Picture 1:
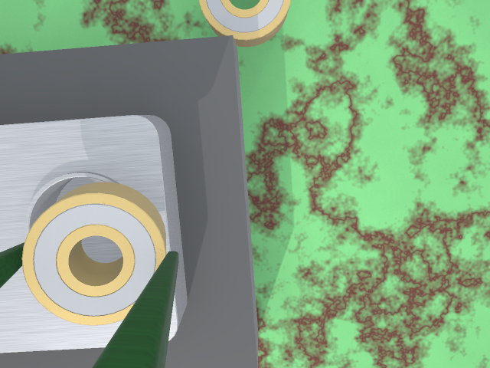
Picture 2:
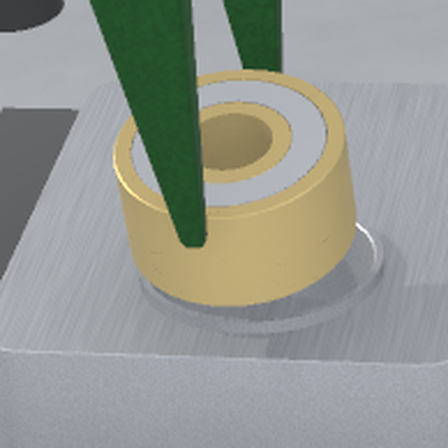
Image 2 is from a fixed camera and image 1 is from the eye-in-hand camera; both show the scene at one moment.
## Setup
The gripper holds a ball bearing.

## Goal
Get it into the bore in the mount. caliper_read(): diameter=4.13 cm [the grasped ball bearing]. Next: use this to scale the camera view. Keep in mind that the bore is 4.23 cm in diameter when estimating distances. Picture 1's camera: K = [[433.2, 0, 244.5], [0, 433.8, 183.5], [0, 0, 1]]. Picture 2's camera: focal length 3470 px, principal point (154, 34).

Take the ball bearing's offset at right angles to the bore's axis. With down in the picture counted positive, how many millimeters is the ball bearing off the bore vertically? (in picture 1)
-1 mm

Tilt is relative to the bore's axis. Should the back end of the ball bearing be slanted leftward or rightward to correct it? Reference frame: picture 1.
It should be slanted leftward.

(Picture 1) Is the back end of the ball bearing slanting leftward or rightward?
It slants rightward.
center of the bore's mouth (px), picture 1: (84, 232)
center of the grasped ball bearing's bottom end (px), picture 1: (105, 241)
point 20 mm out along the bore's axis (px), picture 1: (60, 248)
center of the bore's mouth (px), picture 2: (260, 258)
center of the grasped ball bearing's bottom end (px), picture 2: (243, 228)
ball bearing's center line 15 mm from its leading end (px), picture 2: (232, 165)
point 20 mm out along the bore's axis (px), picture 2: (253, 163)
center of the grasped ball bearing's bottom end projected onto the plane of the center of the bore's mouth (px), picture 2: (248, 294)
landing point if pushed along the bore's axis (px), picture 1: (118, 230)
